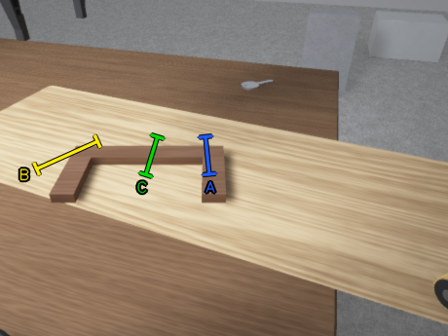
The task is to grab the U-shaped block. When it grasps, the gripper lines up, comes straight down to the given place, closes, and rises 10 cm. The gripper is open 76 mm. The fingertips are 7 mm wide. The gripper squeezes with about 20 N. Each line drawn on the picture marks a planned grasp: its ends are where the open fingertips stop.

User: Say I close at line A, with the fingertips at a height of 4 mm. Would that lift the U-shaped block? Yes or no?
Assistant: No
